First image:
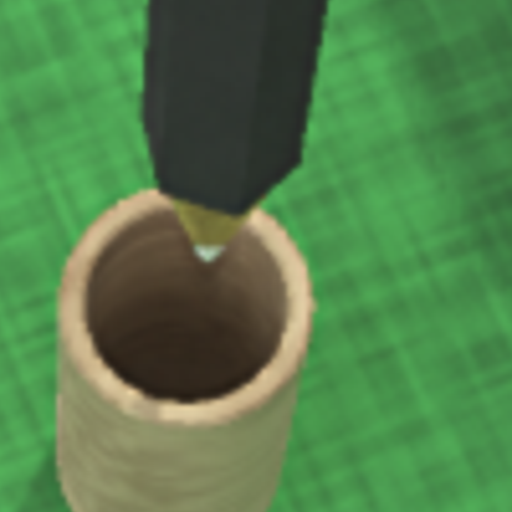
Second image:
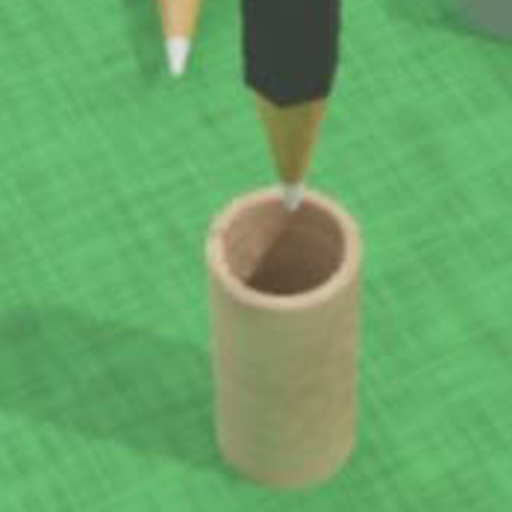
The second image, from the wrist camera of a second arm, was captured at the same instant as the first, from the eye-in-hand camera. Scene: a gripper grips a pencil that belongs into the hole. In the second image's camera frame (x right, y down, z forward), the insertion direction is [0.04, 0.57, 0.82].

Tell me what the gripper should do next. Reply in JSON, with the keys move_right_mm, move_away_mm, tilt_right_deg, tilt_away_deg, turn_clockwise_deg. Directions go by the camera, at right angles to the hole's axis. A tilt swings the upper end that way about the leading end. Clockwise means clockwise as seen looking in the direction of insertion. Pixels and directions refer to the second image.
{"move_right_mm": -1.1, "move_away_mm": 1.1, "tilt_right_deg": 0, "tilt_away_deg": 0, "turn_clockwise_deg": 0}
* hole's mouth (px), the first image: (186, 303)
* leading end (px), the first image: (207, 253)
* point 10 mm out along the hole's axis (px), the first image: (191, 260)
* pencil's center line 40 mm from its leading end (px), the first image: (231, 43)
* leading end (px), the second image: (292, 206)
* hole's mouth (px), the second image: (283, 244)
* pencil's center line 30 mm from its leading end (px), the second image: (291, 24)
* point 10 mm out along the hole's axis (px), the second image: (283, 191)
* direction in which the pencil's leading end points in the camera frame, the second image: [0.04, 0.58, 0.82]
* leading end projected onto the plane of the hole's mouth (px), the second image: (292, 252)
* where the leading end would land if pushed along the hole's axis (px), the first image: (202, 291)
